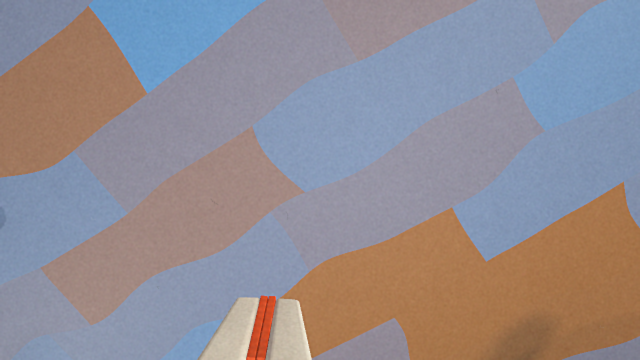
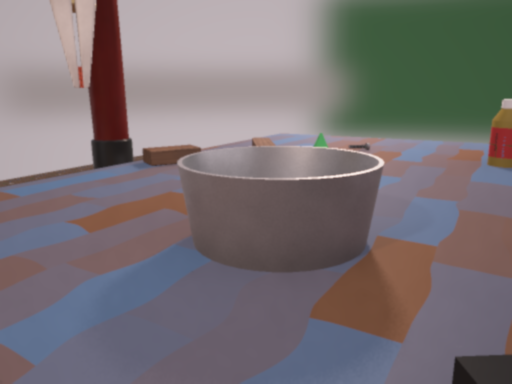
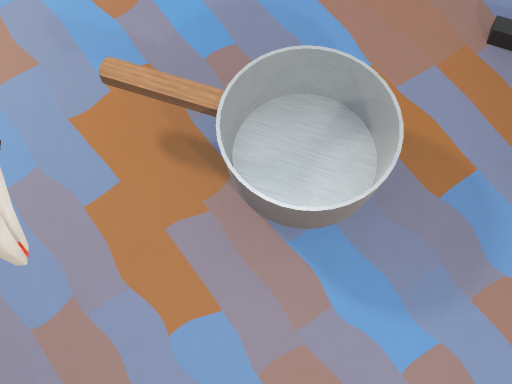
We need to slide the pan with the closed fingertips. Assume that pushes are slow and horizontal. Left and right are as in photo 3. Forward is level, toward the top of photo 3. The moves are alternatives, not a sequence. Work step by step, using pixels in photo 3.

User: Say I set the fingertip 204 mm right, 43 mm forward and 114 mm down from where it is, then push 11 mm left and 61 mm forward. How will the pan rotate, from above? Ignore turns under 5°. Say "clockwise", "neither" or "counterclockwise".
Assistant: Center of mass: [300, 144]
Path: [287, 252] to [274, 190]
Looking along the push, its line passes 31 mm left of the center of mass.
Pushing on the left turns it clockwise.
Answer: clockwise

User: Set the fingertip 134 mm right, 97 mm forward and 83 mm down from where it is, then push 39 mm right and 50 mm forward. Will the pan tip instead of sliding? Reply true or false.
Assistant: Center of mass: [300, 144]
Path: [209, 183] to [253, 135]
The push is 46 mm up, and the edge of the base is 77 mm past the center of mass.
Tipping takes table friction over about 1.7, and most tables have less.
Answer: false

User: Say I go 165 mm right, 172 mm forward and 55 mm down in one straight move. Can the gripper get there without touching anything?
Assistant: Path of the gripper's tip: [22, 255] to [244, 95]
Height above the table: 129 mm to 74 mm
Nothing is in the way.
Answer: Yes
